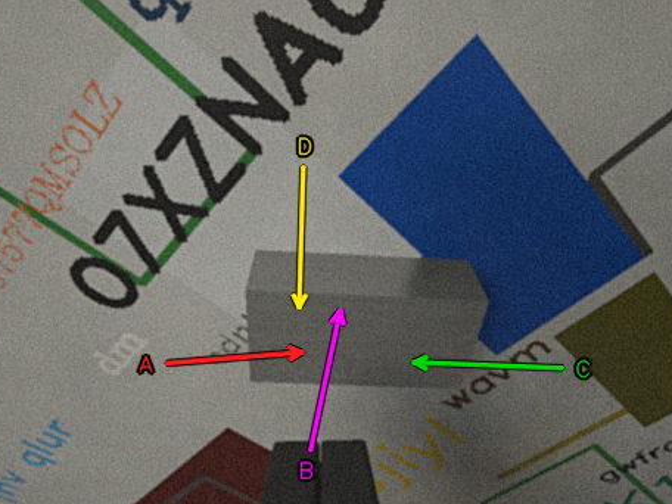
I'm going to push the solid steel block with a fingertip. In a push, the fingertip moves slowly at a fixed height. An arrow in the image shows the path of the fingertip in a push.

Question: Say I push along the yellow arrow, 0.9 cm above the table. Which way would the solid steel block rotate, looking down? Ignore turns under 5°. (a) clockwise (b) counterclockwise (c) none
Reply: b
